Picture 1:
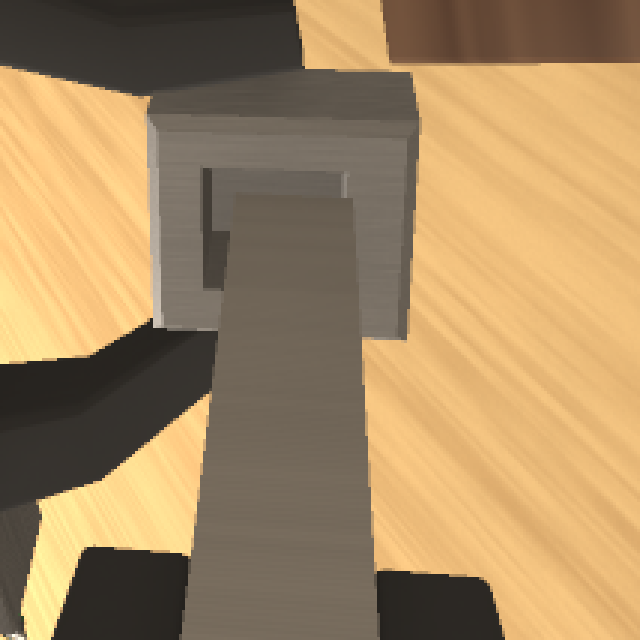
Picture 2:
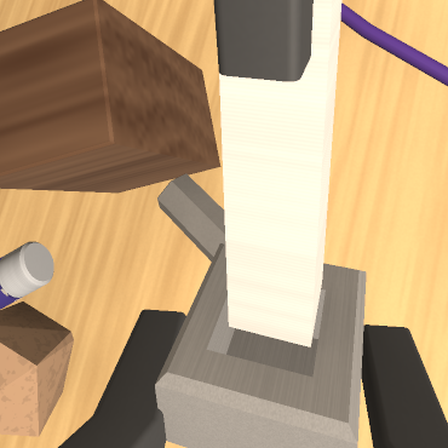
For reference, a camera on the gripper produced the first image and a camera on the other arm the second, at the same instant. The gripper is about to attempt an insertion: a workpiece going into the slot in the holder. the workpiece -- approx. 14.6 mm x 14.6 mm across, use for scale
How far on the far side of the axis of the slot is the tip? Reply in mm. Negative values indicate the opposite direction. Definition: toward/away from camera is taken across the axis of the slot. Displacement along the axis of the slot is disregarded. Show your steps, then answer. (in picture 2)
Picture 2: tip at (277, 304), slot at (270, 317)
Picture 1: tip at (292, 244), slot at (273, 233)
Let g be the gap along the axis, d the offset away from picture 2's camera, and s the offset to the right in picture 2
s ≈ 1.4 mm
In picture 2 it looks 2.3 mm out along the axis: 0.65 g + 0.76 d - 0.01 s = 2.3
In picture 1 it looks 2.5 mm across the axis (right is positive): 0.97 d + 0.24 s = 2.5
Solving: g = 1.0 mm, d = 2.2 mm
Answer: 2.2
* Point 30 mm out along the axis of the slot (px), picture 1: (263, 395)
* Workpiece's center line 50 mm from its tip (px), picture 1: (282, 573)
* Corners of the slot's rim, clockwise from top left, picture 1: (201, 167), (347, 172), (343, 296), (203, 289)
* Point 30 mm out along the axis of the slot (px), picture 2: (271, 181)
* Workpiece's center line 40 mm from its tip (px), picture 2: (281, 113)
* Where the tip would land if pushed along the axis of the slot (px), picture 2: (277, 308)
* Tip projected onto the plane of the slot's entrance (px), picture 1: (292, 240)
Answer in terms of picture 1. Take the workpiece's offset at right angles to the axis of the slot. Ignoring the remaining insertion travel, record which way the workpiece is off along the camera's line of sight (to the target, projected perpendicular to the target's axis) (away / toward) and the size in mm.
Away, 0.9 mm
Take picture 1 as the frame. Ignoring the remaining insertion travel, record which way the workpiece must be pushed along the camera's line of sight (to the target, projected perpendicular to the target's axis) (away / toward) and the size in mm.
Toward, 0.9 mm
